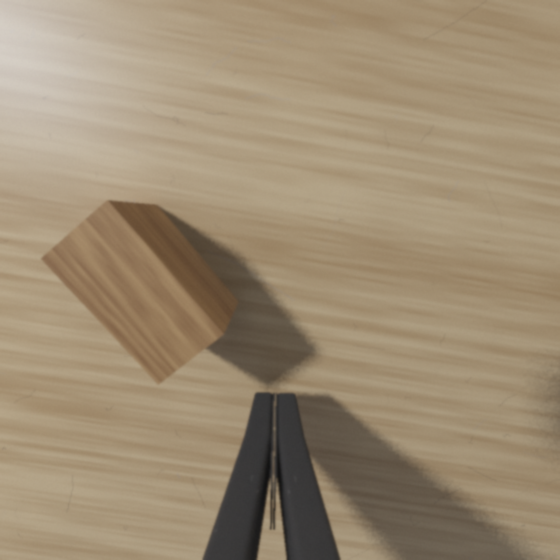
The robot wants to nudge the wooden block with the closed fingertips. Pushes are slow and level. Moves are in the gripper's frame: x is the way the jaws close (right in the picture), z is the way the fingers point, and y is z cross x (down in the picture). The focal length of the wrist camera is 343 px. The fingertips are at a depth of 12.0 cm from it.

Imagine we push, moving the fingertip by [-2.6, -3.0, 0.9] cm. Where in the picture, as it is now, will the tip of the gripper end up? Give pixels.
[198, 324]

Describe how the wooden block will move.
It slides along with almost no turn.
